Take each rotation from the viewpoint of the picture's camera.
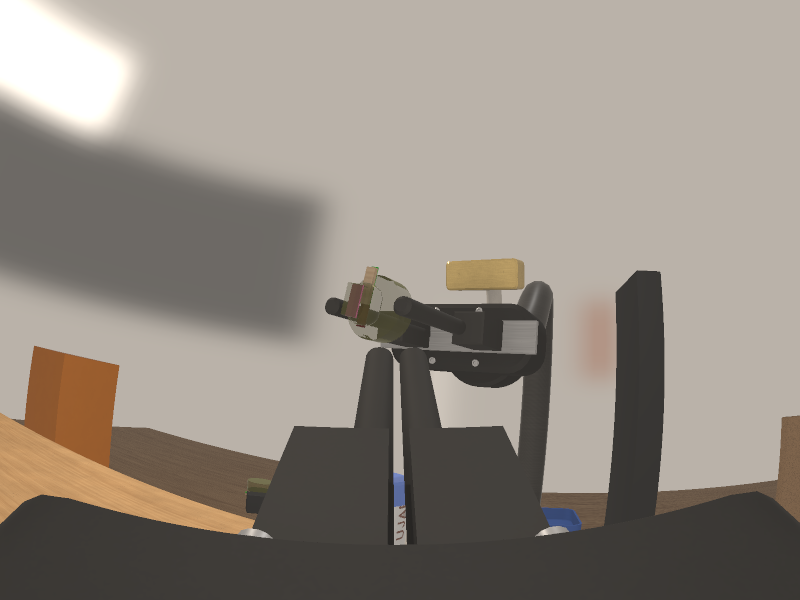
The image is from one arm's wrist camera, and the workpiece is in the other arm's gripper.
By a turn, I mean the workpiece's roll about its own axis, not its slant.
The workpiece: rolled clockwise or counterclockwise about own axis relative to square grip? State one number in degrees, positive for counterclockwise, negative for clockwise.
-8

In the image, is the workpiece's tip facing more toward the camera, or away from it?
toward
